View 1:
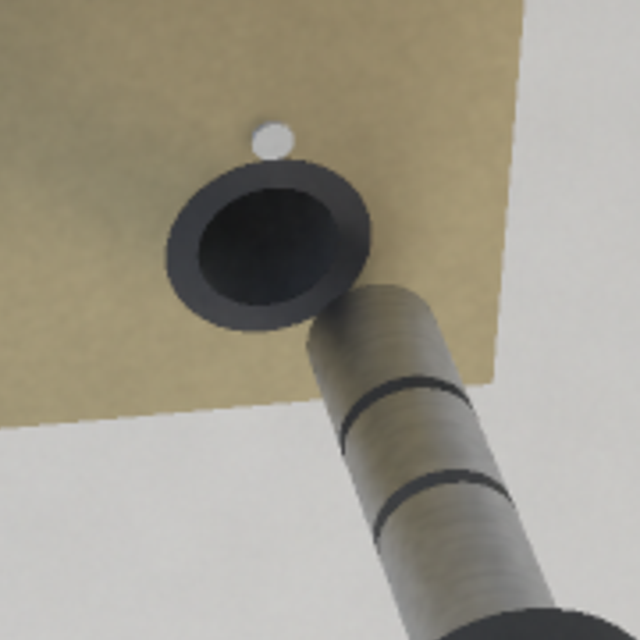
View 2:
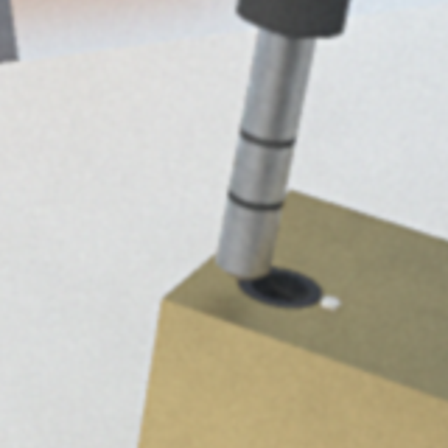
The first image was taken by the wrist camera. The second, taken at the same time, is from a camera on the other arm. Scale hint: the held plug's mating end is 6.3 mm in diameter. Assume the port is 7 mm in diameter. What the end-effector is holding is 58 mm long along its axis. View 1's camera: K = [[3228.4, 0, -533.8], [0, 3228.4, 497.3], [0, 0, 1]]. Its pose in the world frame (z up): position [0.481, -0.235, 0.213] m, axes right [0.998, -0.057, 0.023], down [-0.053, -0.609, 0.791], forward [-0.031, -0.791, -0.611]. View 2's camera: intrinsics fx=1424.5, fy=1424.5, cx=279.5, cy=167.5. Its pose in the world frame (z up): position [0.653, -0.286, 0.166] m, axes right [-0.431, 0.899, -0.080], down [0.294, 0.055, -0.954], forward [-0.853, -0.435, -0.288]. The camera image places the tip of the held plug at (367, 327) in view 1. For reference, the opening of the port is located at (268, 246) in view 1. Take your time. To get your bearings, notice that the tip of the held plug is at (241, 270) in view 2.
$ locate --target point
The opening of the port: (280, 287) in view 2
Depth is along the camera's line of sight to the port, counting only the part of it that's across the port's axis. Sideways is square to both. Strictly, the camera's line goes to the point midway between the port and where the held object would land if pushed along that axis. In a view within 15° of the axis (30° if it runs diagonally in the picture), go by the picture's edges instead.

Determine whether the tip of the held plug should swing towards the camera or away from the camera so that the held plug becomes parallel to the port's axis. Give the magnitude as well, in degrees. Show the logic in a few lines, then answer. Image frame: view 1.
If it were straight, the held plug would be seen about 37° from end-on
It's seen about 36° from end-on
Its back end leans 37 - 36 = 1° towards the camera, so its tip points away from the camera
=> Towards, 1 degree
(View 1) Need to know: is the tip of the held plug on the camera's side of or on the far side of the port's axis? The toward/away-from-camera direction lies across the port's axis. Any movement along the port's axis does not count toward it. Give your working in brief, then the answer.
View 1: tip at (367, 327), port at (268, 246)
View 2: tip at (241, 270), port at (280, 287)
Let g be the gap along the axis, d the offset away from view 1's camera, and s the offset to the right in view 1
s ≈ 3.1 mm
In view 1 it looks 5.4 mm out along the axis: 0.57 g + 0.82 d - 0.01 s = 5.4
In view 2 it looks 1.0 mm out along the axis: 0.89 g - 0.01 d - 0.45 s = 1.0
Solving: g = 2.7 mm, d = 4.7 mm
=> Far side
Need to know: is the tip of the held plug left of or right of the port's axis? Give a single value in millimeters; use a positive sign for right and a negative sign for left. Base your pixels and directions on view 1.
3.1
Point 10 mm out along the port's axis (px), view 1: (307, 360)
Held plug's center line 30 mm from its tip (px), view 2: (290, 19)
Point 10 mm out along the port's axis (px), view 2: (295, 209)
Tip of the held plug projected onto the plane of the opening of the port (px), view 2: (237, 292)
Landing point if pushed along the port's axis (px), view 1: (355, 296)
